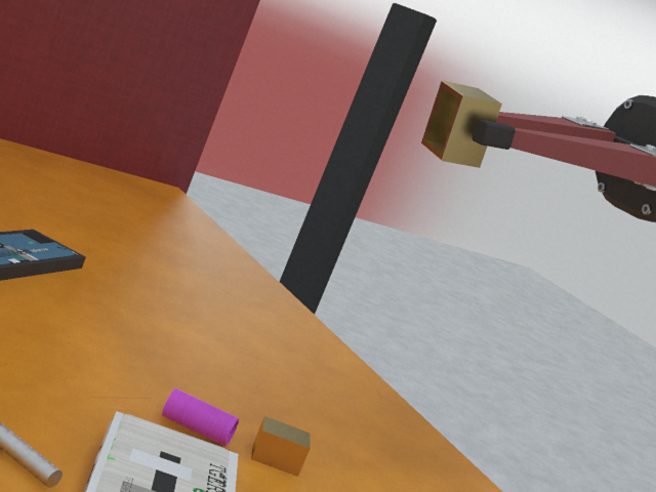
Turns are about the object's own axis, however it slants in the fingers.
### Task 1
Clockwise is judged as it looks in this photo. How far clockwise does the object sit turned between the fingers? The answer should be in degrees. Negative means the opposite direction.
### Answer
5
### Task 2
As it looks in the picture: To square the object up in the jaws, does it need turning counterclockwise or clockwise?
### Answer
Counterclockwise
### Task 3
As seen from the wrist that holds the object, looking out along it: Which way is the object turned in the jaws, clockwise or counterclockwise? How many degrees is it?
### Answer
5 degrees counterclockwise
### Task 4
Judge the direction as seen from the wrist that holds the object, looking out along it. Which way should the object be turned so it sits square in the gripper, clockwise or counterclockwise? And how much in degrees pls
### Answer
5 degrees clockwise
